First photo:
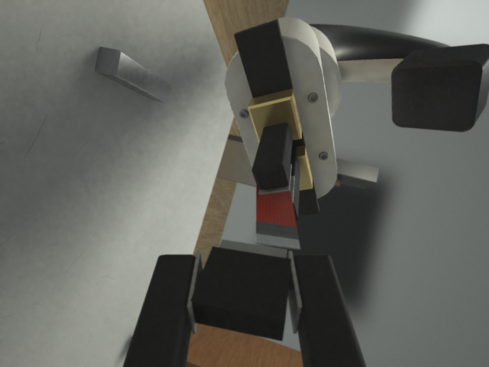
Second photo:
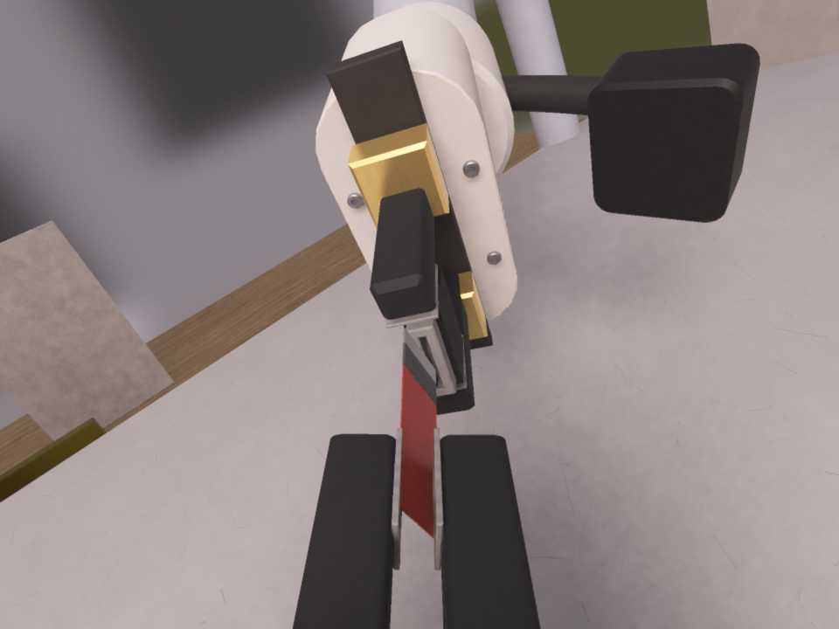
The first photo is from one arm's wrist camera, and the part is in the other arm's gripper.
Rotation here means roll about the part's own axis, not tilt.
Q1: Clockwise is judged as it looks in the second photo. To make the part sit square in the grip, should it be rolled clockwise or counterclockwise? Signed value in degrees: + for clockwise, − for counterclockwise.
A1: 27
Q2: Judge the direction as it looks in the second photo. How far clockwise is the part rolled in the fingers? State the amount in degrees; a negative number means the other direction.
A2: -27
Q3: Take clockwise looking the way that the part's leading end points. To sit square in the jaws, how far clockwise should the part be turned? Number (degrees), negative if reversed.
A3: 27
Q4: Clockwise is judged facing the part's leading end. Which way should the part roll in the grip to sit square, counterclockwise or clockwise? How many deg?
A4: Counterclockwise, 27°
